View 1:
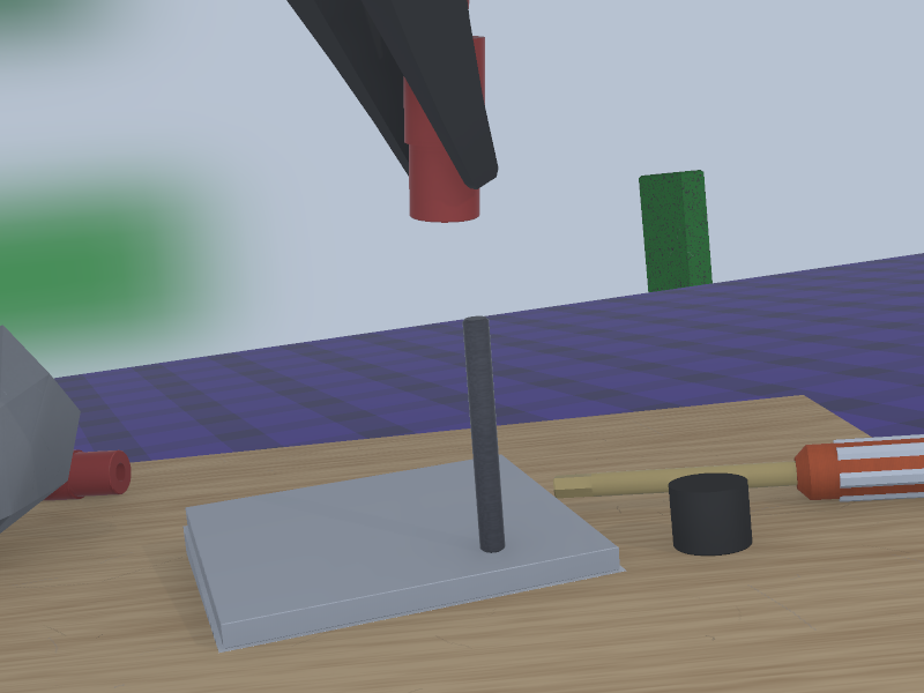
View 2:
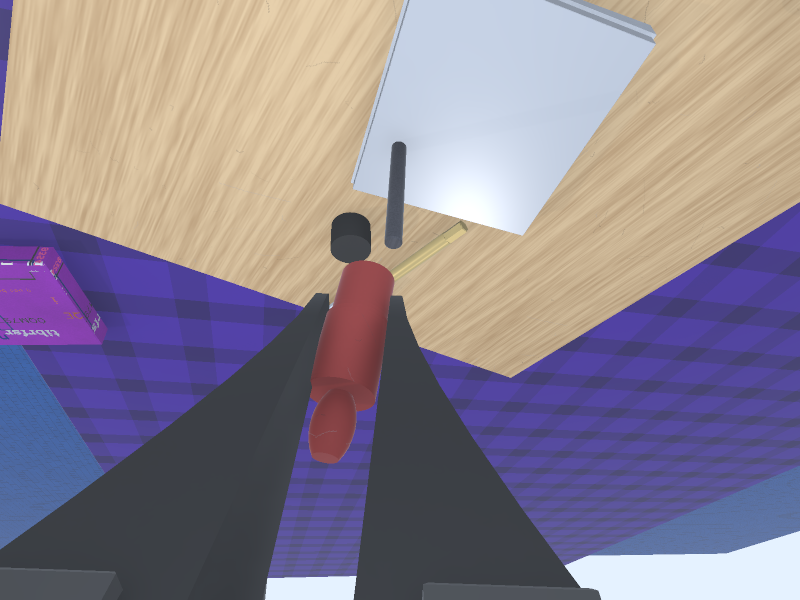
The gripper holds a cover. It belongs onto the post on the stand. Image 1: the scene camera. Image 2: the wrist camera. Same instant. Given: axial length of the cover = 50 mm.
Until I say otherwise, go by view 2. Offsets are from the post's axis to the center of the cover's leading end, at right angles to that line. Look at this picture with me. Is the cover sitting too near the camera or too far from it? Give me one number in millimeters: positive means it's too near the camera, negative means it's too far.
+9.2 mm
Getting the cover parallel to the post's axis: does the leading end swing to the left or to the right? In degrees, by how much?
6° left
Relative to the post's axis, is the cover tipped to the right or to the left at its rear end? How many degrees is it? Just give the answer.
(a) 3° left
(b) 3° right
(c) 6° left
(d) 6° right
c
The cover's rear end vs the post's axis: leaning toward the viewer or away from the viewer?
away
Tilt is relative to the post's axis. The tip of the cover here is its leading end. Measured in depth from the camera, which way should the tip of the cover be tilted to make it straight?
Away from the camera
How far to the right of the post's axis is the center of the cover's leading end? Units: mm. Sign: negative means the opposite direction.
-6.4
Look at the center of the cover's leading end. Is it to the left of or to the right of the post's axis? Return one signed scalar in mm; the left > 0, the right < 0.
6.4
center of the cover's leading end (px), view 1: (444, 216)
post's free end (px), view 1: (475, 318)
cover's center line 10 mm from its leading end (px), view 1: (444, 167)
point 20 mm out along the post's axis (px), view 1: (468, 226)
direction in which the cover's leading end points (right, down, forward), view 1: [0.00, 0.96, 0.29]
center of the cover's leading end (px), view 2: (368, 278)
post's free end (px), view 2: (393, 243)
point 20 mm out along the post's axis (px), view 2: (390, 291)
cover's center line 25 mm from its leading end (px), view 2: (349, 355)
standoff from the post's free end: 23.7 mm
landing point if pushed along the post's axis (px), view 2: (374, 219)
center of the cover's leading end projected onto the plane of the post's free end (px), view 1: (453, 329)
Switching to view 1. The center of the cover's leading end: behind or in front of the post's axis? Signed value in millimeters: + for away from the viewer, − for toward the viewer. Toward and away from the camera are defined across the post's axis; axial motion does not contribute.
-10.1
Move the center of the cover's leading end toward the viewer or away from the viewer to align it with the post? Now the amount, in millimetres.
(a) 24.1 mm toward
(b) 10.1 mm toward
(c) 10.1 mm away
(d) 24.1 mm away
c
